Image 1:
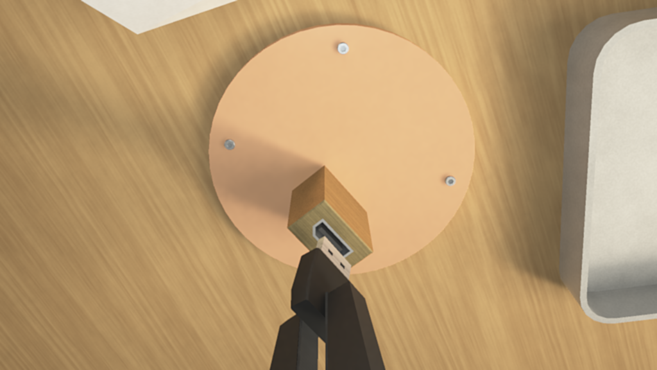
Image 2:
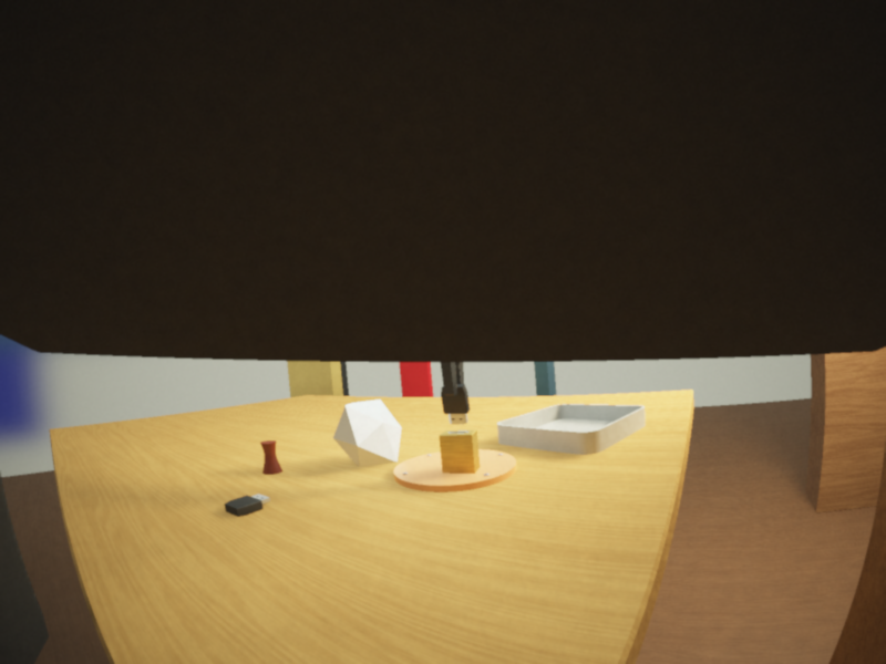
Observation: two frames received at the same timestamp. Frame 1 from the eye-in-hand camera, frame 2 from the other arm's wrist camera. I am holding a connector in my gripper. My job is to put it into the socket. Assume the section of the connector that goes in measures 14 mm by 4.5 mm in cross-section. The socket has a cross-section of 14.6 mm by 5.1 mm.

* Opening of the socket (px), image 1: (330, 240)
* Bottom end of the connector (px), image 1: (332, 253)
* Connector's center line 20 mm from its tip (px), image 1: (323, 296)
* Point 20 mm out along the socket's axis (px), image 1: (331, 274)
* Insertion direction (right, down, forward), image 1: [-0.01, -0.40, 0.92]
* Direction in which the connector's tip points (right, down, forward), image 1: [0.15, -0.52, 0.84]
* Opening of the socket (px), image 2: (458, 432)
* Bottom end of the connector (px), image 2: (458, 423)
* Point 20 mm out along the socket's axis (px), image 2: (456, 406)
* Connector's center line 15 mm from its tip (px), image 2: (455, 405)
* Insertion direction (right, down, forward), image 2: [0.09, 1.00, -0.03]
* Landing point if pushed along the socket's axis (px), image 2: (459, 432)
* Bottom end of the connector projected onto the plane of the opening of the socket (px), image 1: (332, 242)

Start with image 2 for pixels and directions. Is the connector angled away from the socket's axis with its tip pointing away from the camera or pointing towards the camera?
Away

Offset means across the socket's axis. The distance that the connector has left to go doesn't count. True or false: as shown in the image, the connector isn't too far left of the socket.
True

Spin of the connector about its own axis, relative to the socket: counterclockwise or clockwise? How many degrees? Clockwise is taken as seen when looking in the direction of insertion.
2° clockwise

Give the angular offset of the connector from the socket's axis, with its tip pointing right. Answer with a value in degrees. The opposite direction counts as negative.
3

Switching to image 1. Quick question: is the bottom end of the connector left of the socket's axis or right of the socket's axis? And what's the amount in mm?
1 mm right
